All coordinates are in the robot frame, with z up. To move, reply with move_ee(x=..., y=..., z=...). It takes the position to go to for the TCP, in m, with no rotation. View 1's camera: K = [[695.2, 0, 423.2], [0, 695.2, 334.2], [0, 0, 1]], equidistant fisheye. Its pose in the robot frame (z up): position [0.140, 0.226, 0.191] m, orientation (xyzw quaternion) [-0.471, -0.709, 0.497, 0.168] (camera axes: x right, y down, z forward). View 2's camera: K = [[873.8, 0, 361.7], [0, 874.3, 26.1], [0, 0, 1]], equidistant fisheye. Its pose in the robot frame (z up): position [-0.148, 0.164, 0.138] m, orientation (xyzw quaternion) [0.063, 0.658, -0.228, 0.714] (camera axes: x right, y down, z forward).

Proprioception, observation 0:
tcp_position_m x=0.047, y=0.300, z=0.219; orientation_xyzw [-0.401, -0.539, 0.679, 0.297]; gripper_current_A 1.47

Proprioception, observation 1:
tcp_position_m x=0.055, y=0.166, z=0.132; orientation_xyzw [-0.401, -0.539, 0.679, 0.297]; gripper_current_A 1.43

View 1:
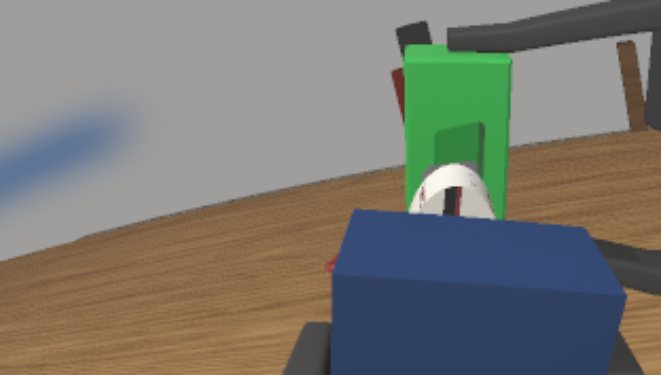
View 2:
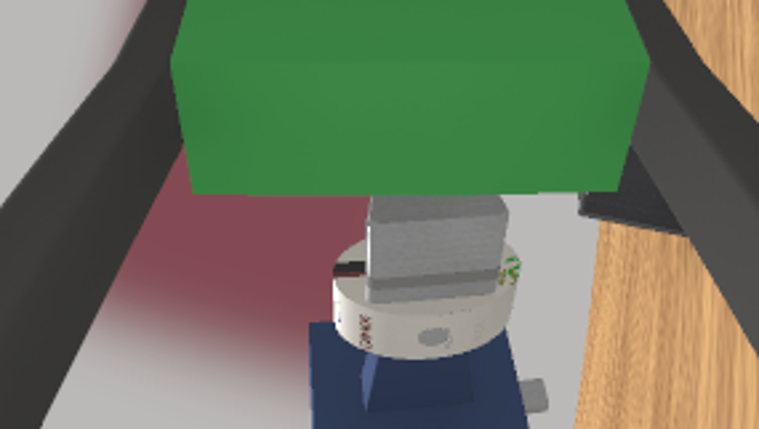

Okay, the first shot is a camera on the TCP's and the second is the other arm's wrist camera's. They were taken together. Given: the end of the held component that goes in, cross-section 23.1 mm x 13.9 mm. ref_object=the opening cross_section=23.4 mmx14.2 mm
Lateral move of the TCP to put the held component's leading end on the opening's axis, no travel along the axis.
move_ee(x=0.053, y=0.170, z=0.136)
